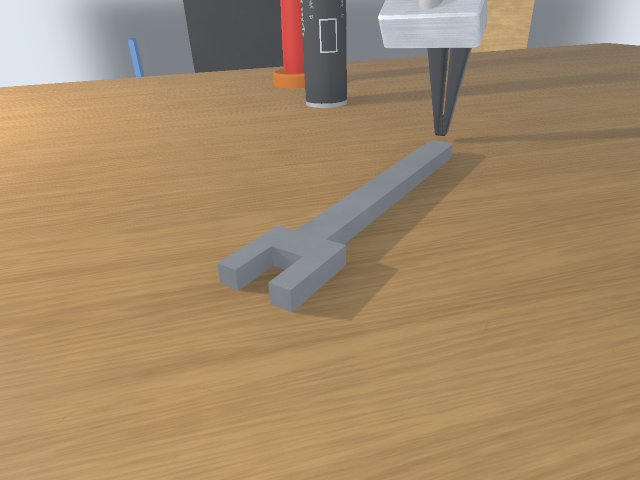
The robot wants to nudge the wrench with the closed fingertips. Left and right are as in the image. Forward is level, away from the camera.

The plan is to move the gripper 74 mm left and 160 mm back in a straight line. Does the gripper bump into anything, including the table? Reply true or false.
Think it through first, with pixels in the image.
Path of the gripper's tip: [441, 134] to [381, 211]
Height above the table: 7 mm to 7 mm
After 33 mm, a finger hits the wrench at [436, 141].
Answer: true
